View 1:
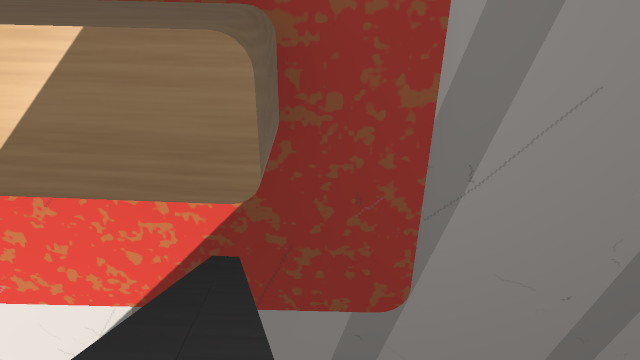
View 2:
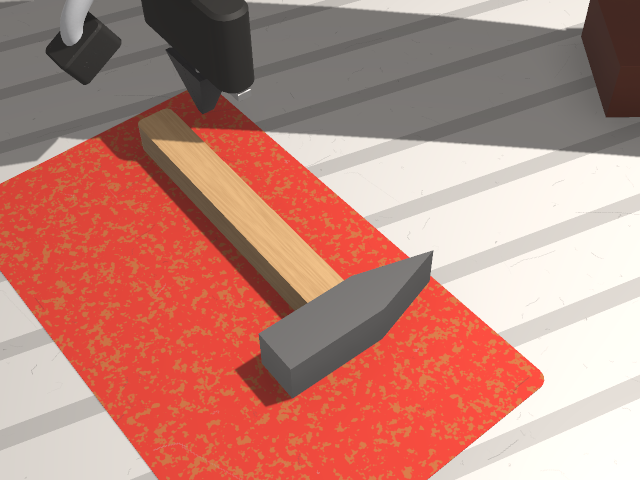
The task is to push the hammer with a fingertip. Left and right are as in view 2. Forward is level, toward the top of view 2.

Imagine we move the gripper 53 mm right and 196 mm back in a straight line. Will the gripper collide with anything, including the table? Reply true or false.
true
